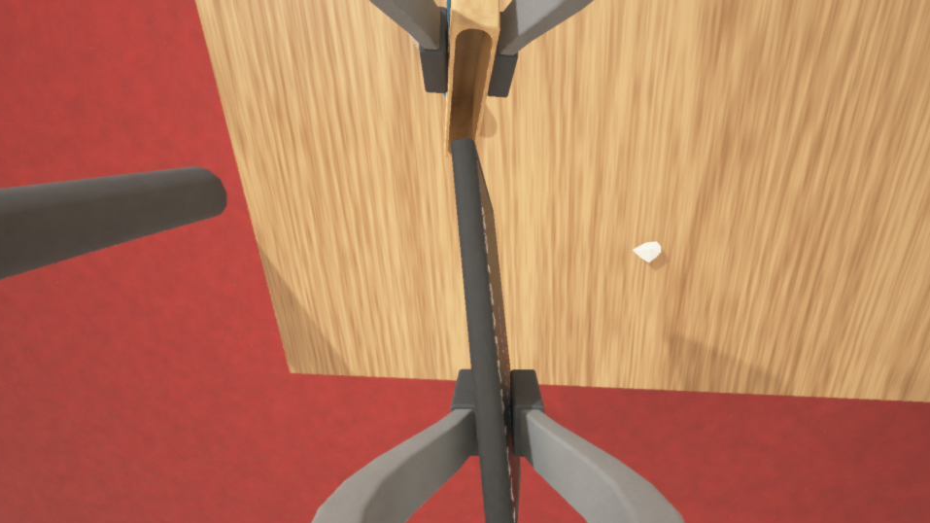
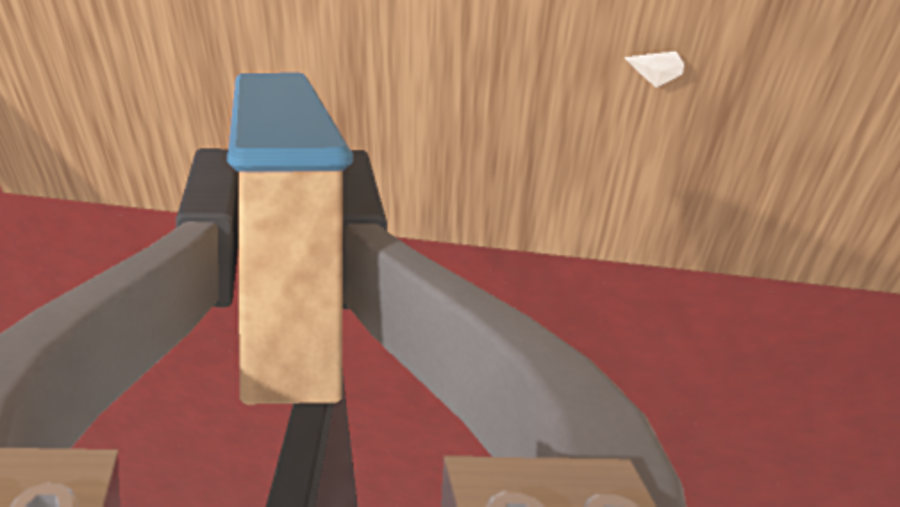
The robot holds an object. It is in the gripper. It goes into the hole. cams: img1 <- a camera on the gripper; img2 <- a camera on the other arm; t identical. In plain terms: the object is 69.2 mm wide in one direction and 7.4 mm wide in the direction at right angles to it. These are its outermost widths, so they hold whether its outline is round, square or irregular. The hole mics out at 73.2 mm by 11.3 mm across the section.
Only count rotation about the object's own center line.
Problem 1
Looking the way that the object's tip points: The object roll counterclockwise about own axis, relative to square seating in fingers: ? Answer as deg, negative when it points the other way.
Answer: +5

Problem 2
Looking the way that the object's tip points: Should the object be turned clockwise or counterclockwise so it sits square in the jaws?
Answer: Clockwise
